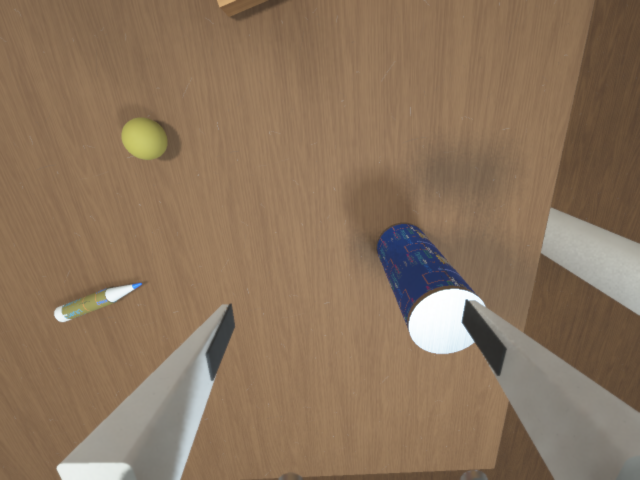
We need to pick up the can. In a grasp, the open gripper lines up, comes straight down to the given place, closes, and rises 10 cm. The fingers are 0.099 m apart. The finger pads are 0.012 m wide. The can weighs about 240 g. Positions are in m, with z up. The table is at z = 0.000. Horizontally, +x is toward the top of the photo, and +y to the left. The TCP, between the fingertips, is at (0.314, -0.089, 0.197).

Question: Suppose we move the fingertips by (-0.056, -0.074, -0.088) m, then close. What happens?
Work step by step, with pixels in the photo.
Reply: Open fingertips: (368, 306) and (499, 304)
Their height above the table: 0.109 m
Way in: clear.
The fingers overlap it by 0.025 m from their tips.
Width at the pads: 0.052 m
Once gripped, the pads press on it head-on.
Weight: about 240 g
Center of mass: (419, 275), 0.003 m horizontally from the middle of where it's gripped
The pads can hold that.
Answer: It's held firmly, and lifts cleanly.

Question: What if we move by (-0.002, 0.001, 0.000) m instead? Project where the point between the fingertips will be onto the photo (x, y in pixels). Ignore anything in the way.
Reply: (344, 317)

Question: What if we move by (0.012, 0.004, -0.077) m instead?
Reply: (333, 226)
